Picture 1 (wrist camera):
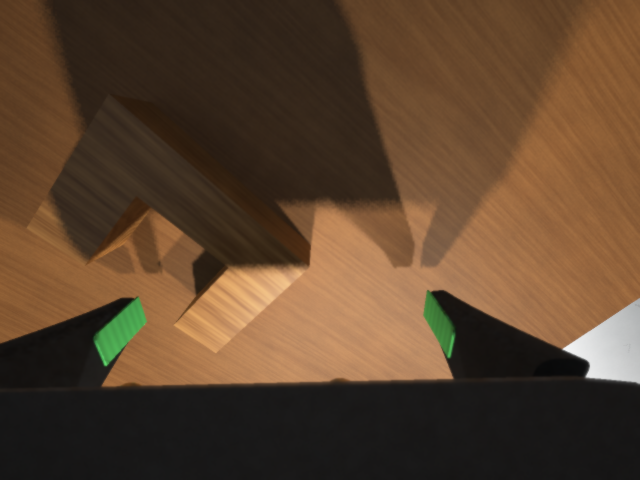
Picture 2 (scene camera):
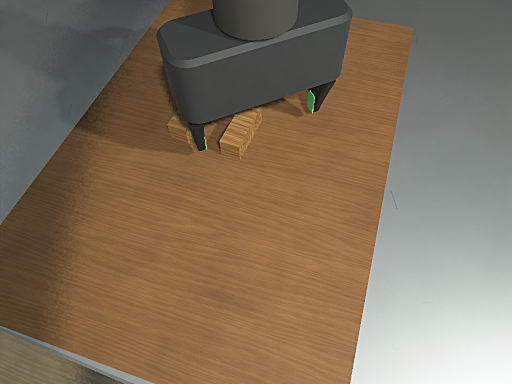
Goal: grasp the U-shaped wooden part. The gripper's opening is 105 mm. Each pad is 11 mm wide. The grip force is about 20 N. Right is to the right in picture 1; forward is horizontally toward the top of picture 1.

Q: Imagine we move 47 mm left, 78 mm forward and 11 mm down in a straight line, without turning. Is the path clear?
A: No
